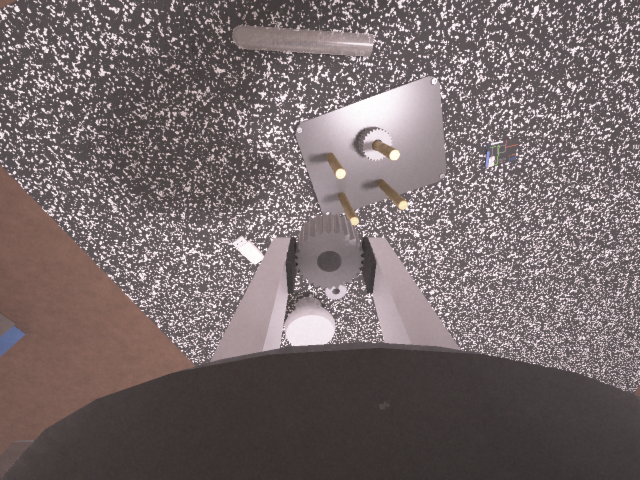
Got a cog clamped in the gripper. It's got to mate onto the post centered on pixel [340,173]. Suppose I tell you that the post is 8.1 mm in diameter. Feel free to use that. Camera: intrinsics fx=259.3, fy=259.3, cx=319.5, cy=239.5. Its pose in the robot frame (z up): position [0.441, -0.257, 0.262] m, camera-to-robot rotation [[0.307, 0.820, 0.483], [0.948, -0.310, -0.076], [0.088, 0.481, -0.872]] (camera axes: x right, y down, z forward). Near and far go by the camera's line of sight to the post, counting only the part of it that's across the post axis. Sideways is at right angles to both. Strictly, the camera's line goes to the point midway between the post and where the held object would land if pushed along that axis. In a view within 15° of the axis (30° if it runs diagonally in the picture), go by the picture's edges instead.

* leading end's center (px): (328, 239)
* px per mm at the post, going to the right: 1.4
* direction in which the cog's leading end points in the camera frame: [0.00, -0.46, 0.89]
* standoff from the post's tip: 89.4 mm
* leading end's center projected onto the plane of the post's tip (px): (314, 182)
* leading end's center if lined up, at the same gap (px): (372, 225)

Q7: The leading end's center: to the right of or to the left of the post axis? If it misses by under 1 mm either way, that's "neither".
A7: left

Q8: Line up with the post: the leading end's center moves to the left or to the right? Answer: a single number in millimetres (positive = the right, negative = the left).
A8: +20.6

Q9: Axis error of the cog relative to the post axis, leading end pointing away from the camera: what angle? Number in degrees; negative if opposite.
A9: +3

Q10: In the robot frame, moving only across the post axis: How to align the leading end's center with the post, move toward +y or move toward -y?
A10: +y

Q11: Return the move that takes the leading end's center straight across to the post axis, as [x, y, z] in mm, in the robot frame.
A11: [0.1, 20.7, 0.0]

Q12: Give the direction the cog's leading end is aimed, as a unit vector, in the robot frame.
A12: [0.05, 0.08, -1.00]
